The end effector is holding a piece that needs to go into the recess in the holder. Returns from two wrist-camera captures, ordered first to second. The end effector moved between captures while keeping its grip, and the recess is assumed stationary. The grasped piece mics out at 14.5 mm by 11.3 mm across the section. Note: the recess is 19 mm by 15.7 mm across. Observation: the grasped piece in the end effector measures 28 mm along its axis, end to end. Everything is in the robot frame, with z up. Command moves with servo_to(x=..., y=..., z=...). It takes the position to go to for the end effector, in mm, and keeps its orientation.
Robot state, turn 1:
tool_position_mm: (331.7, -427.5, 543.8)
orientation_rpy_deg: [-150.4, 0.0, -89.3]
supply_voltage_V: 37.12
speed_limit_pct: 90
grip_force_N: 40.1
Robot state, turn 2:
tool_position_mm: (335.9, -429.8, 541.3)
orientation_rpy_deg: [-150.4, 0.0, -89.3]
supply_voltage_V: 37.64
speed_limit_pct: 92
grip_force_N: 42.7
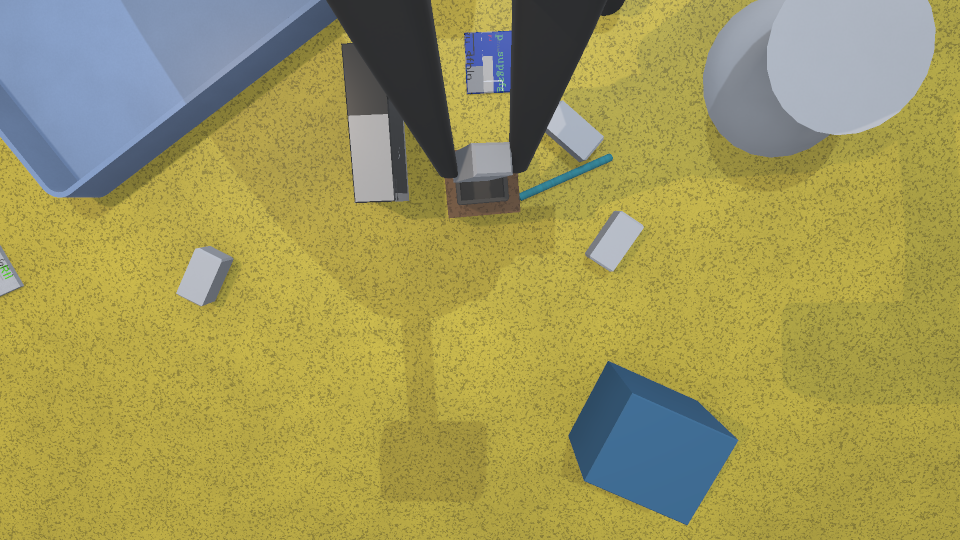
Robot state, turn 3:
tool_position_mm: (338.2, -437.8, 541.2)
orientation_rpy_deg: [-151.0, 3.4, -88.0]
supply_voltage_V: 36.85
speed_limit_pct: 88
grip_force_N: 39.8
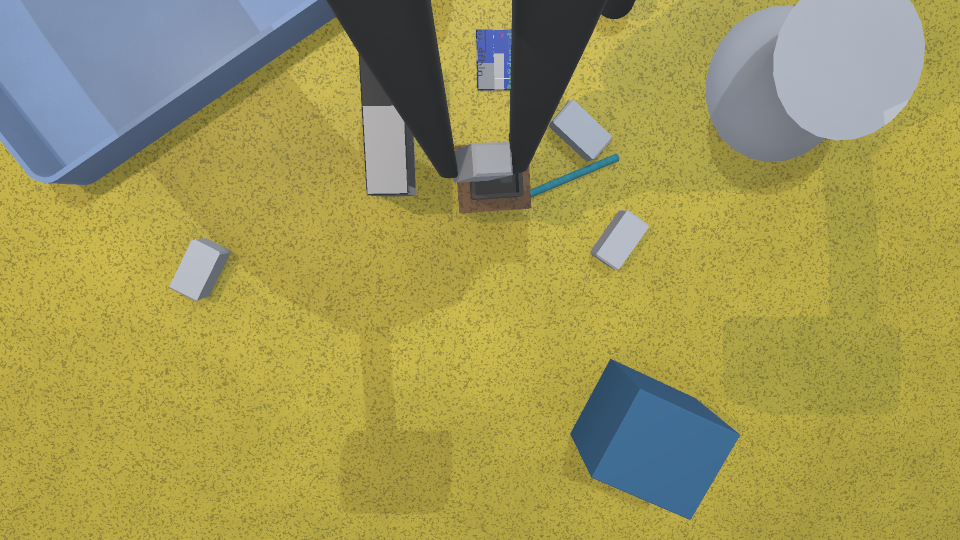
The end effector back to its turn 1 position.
servo_to(x=331.7, y=-427.5, z=543.8)
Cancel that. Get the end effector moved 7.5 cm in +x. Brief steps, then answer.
Now at (338.2, -437.8, 541.2)
Move by (75.0, 0.0, 0.0)
x: 338.2 + 75.0 = 413.2
y: -437.8 + 0.0 = -437.8
z: 541.2 + 0.0 = 541.2
=> servo_to(x=413.2, y=-437.8, z=541.2)
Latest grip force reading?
39.8 N
